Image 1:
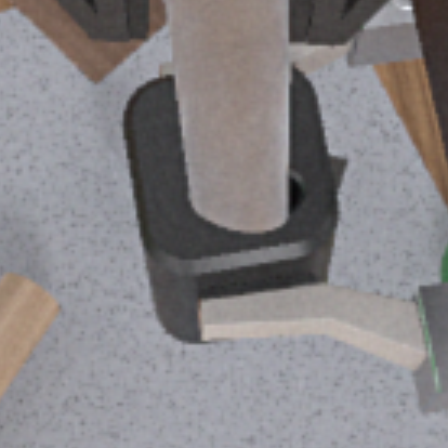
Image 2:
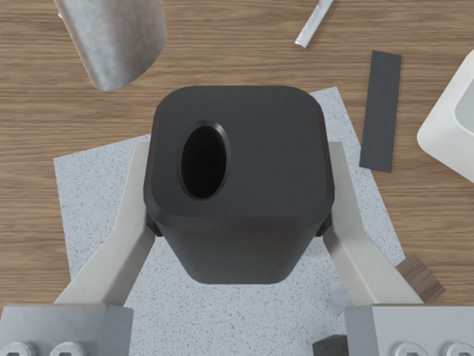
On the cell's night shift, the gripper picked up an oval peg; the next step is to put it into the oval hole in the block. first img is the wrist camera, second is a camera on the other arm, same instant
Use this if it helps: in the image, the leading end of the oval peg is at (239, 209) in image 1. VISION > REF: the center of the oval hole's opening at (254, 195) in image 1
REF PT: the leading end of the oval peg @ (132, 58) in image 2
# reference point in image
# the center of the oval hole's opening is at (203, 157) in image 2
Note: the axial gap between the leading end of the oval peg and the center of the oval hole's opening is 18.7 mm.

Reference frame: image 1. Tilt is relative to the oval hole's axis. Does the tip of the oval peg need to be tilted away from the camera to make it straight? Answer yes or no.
yes

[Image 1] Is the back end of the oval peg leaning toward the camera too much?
No

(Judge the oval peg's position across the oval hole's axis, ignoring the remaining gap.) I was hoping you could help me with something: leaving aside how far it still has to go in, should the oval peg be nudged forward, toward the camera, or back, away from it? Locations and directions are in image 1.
back

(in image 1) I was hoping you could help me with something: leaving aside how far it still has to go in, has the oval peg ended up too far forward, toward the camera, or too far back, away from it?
forward

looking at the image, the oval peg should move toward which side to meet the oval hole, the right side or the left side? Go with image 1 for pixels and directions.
the right side

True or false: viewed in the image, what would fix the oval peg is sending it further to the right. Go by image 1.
True

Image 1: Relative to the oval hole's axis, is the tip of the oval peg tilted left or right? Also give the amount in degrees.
Right, 1 degree

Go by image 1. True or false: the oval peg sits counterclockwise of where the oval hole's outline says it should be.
False.

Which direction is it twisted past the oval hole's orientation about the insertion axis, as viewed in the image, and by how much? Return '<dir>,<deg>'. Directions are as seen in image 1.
clockwise,23
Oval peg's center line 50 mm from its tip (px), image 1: (230, 54)
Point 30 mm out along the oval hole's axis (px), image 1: (255, 126)
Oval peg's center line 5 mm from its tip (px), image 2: (122, 24)
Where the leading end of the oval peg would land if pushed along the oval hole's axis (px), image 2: (161, 140)
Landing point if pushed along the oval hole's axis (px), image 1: (239, 246)
